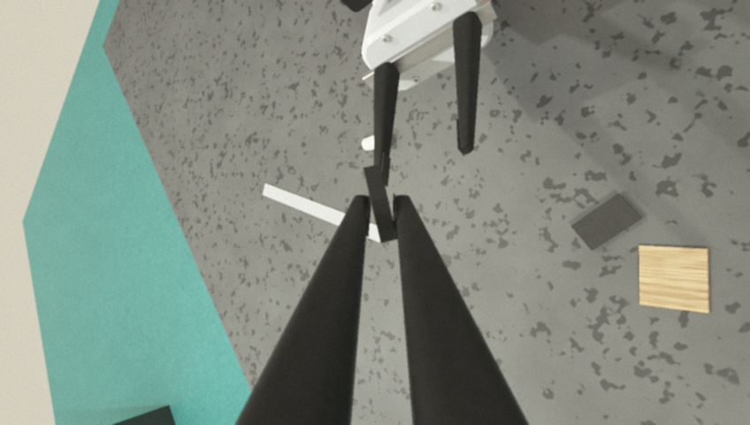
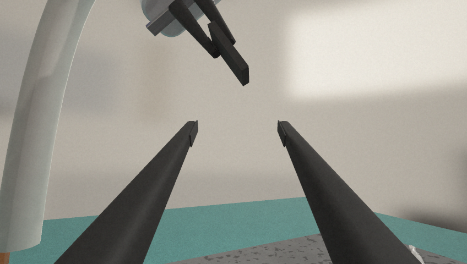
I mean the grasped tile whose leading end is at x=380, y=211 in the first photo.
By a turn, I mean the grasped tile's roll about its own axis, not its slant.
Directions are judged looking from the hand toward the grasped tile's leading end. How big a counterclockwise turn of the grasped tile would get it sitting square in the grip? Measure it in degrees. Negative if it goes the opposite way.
-13
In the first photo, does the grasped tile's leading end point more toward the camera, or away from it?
away
